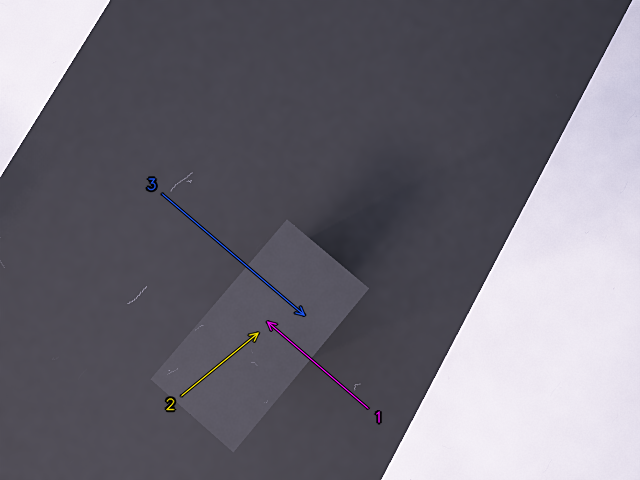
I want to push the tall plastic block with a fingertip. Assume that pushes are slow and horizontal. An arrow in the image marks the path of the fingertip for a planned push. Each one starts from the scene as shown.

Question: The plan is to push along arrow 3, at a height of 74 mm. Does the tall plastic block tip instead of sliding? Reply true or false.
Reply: true

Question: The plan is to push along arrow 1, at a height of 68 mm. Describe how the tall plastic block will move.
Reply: It starts to tip over.

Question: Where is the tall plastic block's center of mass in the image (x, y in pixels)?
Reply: (276, 318)
